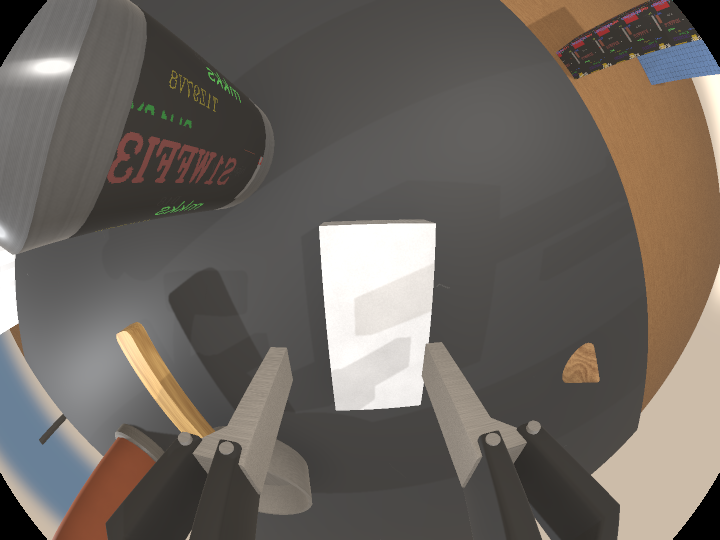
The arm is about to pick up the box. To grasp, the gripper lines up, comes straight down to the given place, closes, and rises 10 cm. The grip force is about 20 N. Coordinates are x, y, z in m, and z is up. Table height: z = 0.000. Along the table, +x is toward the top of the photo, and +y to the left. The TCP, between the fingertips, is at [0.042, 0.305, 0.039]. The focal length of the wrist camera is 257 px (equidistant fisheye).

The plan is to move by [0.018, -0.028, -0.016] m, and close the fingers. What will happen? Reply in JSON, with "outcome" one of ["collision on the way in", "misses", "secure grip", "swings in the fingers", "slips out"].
{"outcome": "misses"}
